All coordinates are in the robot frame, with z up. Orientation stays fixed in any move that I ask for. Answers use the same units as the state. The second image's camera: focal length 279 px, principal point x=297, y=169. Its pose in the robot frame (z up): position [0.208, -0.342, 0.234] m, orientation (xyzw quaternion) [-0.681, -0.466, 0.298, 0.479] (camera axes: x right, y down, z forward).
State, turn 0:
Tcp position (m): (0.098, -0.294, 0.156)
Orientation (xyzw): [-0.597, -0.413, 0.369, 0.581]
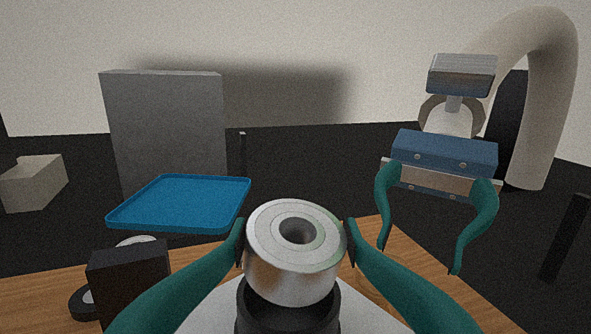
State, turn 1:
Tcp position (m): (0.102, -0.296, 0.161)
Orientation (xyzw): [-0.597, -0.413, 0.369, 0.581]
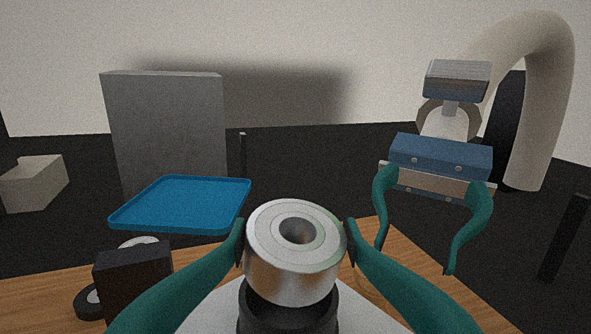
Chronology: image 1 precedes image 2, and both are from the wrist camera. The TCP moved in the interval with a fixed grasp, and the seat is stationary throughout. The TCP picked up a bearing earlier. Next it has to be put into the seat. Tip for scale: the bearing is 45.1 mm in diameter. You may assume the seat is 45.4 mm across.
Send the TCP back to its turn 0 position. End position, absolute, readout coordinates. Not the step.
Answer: (0.098, -0.294, 0.156)

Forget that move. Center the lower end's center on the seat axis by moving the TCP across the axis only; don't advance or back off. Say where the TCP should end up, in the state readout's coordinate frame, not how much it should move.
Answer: (0.098, -0.294, 0.161)

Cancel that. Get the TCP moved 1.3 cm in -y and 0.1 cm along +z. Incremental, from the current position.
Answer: (0.000, -0.013, 0.001)

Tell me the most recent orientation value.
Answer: [-0.597, -0.413, 0.369, 0.581]
